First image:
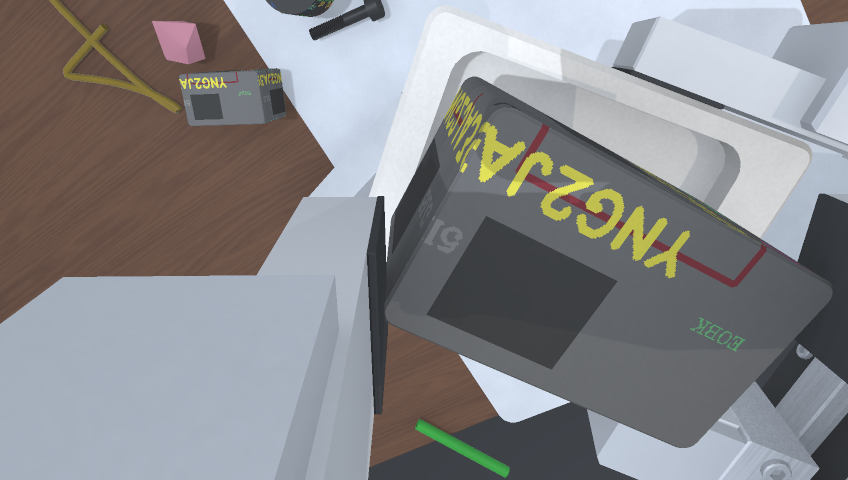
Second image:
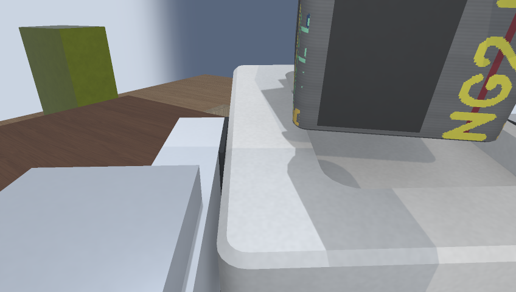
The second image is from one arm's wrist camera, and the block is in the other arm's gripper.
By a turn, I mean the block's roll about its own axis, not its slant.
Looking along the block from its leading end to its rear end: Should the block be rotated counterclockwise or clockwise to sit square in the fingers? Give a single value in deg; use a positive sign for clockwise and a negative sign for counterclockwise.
28

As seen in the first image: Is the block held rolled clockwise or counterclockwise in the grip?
clockwise

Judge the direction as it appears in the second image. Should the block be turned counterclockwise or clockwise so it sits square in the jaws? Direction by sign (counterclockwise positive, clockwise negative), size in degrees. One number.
28
